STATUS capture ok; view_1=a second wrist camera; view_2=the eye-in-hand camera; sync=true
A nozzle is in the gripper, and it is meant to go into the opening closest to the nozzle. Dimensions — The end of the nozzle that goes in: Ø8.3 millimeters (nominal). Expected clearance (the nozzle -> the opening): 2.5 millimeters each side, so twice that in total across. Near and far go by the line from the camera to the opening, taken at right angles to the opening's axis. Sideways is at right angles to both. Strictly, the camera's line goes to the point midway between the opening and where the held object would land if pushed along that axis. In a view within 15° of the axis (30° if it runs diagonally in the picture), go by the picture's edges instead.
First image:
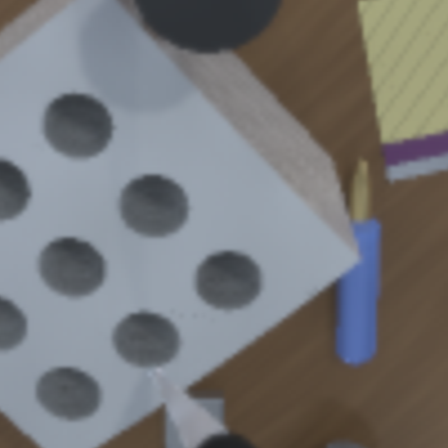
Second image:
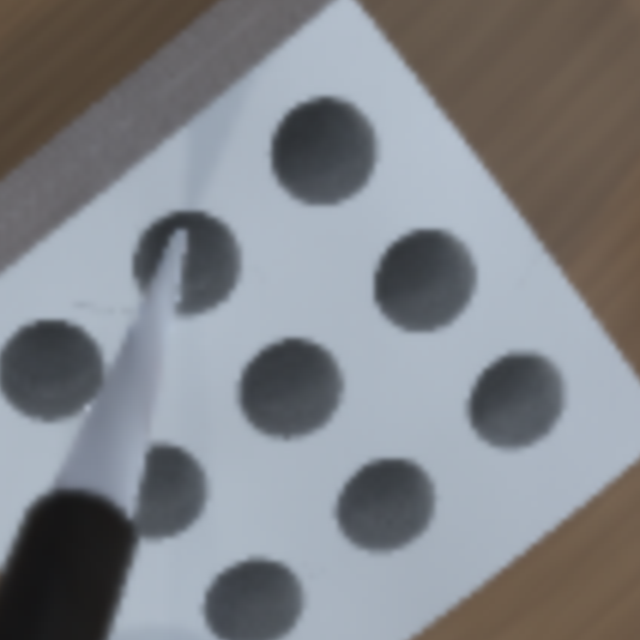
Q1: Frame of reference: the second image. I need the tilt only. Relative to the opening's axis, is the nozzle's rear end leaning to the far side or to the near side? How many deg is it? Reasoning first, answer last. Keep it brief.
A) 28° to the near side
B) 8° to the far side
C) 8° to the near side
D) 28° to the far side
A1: Leading end at [181, 235]
50 mm back along its center line: [93, 494]
If it were straight, that would be at [239, 373]
The difference has a component of 70.9 px to the far side
At about 10.45 px/mm, that's 70.9 / 10.45 = 6.8 mm
Its rear end leans asin(6.8 / 50) = 8° that way, so its leading end points to the near side
So: B
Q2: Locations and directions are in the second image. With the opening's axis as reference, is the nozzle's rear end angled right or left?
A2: Left
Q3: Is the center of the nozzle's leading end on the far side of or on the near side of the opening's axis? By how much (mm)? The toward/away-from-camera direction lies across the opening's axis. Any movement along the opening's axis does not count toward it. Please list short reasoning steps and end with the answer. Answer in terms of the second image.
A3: The second image: leading end at [181, 235], opening at [187, 264]
The first image: leading end at [153, 369], opening at [146, 340]
Let g be the gap along the axis, d the offset away from the second image's camera, and s the offset to the right in the second image
s ≈ 0.7 mm
In the second image it looks -3.4 mm out along the axis: 0.28 g + 0.96 d - 0.01 s = -3.4
In the first image it looks 5.7 mm out along the axis: 0.5 g - 0.74 d + 0.45 s = 5.7
Solving: g = 3.9 mm, d = -4.7 mm
So: Near side, 4.7 mm
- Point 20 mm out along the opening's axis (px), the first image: [141, 392]
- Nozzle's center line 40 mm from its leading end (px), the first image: [200, 431]
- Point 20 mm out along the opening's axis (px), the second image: [206, 311]
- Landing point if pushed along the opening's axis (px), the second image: [178, 227]
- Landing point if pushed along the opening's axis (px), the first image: [153, 359]
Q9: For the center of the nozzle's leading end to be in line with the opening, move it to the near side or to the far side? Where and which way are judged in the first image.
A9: Near side
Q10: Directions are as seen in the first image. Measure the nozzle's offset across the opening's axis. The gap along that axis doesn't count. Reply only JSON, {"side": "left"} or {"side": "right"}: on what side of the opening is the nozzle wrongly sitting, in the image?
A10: {"side": "right"}
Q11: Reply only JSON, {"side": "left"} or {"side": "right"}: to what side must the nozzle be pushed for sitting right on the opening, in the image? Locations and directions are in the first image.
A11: {"side": "left"}
